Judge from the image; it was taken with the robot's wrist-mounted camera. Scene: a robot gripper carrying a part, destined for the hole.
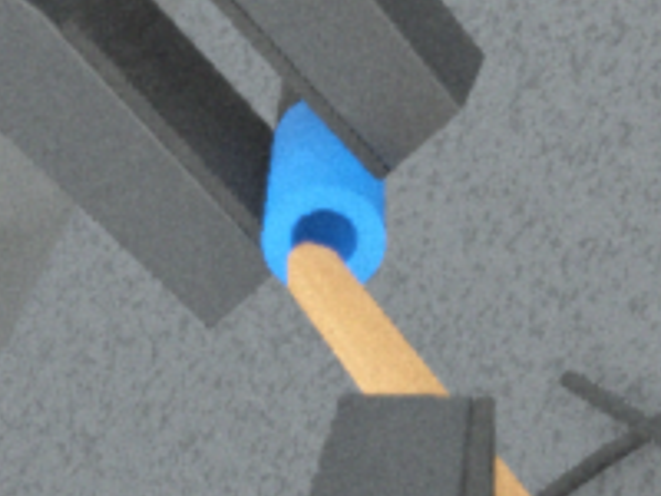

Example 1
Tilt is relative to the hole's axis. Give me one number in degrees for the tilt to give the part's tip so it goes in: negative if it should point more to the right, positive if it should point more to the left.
-19°

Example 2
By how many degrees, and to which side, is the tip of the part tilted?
19° to the left

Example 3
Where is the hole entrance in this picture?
(324, 241)

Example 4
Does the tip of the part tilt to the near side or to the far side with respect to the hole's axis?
Far side

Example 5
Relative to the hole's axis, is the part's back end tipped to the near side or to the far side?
Near side

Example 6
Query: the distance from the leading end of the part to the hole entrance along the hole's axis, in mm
3.2 mm

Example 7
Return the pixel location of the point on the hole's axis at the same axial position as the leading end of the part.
(323, 261)

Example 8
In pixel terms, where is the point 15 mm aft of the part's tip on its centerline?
(367, 343)

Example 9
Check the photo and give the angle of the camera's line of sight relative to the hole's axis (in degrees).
27°

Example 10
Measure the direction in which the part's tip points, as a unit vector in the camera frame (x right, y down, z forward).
[-0.41, -0.21, 0.89]

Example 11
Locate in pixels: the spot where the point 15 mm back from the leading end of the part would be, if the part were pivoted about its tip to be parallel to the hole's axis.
(297, 361)

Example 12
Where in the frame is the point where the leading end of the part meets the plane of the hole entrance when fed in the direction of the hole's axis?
(306, 241)

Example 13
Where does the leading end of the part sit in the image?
(304, 260)

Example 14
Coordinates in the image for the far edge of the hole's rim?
(322, 271)
